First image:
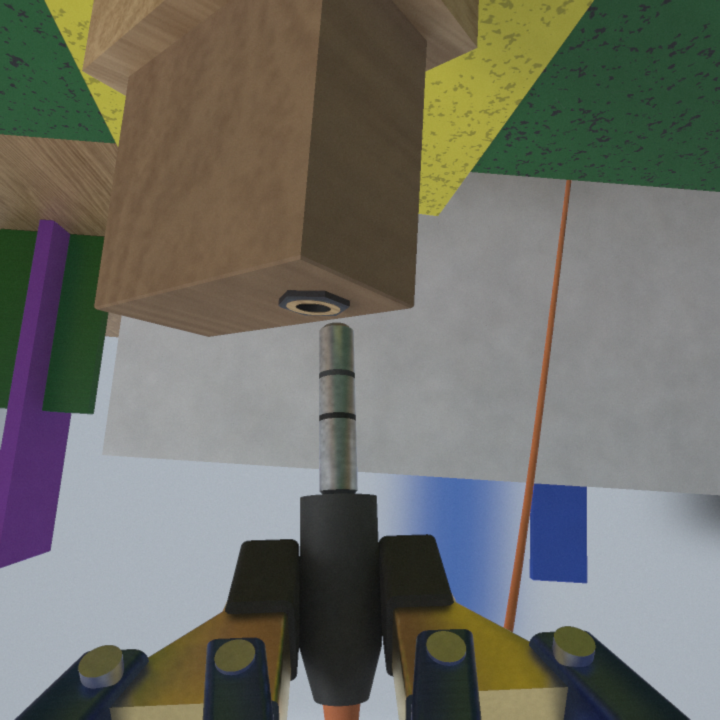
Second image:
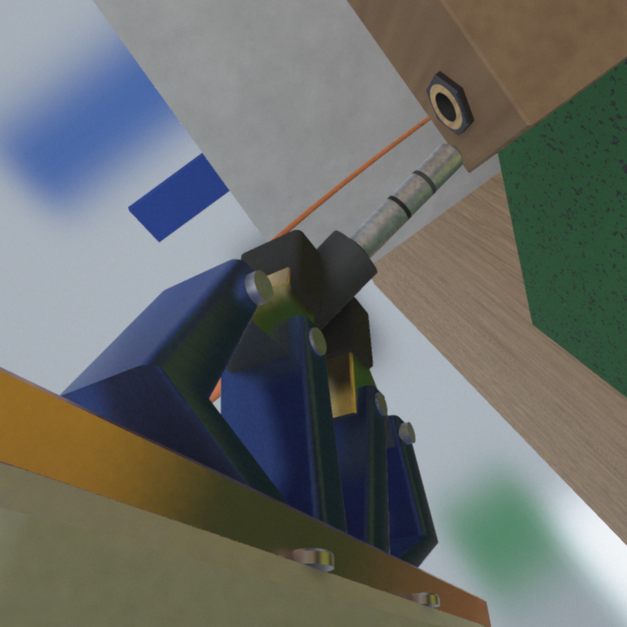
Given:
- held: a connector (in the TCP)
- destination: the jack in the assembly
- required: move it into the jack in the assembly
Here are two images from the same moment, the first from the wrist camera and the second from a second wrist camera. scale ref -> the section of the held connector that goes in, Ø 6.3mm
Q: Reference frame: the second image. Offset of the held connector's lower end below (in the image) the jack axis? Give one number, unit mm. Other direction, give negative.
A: 8.7
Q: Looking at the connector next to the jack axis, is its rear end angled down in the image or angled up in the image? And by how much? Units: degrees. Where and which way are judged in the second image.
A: down, 9°
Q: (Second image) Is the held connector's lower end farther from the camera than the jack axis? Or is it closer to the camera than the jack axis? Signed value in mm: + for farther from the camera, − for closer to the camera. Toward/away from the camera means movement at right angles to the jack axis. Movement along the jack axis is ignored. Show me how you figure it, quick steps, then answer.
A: The second image: tip at [453, 152], jack at [445, 107]
The first image: tip at [336, 327], jack at [313, 307]
Let g be the gap along the axis, d the offset away from the second image's camera, and s the offset downward in the second image
s ≈ 8.7 mm
In the second image it looks 3.1 mm out along the axis: 0.91 g + 0.42 d - 0.02 s = 3.1
In the first image it looks 4.4 mm across the axis (right is positive): 0.62 d + 0.78 s = 4.4
Solving: g = 5.4 mm, d = -3.8 mm
Answer: -3.8
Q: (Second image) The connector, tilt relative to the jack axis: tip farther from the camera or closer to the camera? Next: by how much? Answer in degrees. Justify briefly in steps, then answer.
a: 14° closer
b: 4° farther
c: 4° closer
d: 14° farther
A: If it were straight, the connector would be seen about 67° from end-on
It's seen about 63° from end-on
Its rear end leans 67 - 63 = 4° closer to the camera, so its tip points farther from the camera
Answer: b
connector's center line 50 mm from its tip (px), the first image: [340, 631]
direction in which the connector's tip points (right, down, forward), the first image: [-0.02, -0.95, 0.31]
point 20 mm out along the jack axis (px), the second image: [371, 161]
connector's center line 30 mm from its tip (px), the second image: [355, 252]
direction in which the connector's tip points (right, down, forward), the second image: [0.70, -0.71, 0.04]
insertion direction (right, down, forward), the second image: [0.81, -0.59, -0.01]
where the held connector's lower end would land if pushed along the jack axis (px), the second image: [474, 136]
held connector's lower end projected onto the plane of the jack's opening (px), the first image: [338, 298]
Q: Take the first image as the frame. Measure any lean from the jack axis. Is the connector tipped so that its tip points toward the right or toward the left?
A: Its tip points toward the left.
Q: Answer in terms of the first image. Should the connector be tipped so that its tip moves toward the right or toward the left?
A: Its tip should move toward the right.
